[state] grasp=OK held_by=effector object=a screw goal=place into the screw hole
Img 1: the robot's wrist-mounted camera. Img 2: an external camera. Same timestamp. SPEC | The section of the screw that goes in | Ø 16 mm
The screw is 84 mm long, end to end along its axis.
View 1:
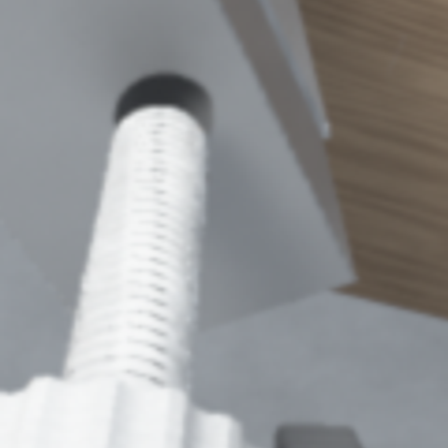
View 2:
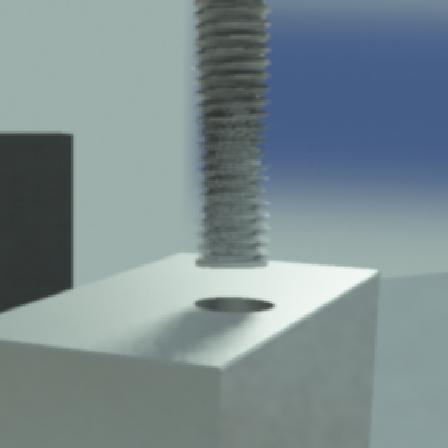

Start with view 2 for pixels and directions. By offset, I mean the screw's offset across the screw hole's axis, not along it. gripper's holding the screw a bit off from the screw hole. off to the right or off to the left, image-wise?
to the left

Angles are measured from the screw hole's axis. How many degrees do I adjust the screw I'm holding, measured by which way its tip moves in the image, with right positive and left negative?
-2°

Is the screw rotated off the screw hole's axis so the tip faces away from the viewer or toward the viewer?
Toward

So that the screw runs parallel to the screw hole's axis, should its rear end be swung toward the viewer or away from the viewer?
Toward
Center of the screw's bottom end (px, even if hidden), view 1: (161, 146)
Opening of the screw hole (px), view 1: (164, 116)
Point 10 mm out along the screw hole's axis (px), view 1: (165, 150)
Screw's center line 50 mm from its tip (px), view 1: (129, 361)
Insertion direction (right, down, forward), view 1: [0.05, -0.65, 0.76]
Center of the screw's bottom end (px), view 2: (231, 266)
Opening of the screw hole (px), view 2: (234, 304)
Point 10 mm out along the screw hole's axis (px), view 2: (236, 256)
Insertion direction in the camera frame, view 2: [-0.03, 0.97, 0.25]
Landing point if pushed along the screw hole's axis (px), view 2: (230, 304)
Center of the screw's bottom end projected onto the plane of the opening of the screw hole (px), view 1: (160, 120)
